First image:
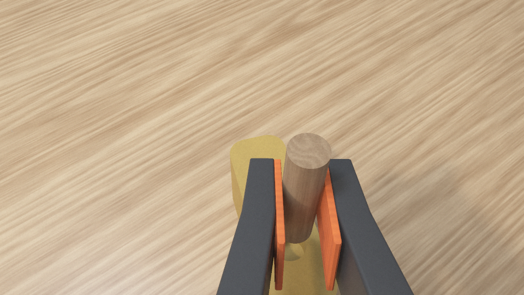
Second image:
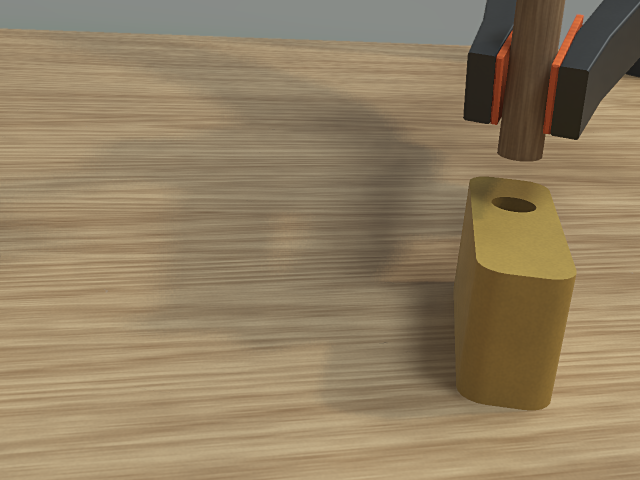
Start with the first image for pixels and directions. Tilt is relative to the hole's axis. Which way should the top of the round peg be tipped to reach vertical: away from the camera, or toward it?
toward

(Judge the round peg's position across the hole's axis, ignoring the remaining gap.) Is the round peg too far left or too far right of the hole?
right

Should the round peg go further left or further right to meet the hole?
left

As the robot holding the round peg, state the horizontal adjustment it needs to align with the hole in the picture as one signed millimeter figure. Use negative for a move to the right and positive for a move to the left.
+0.7 mm
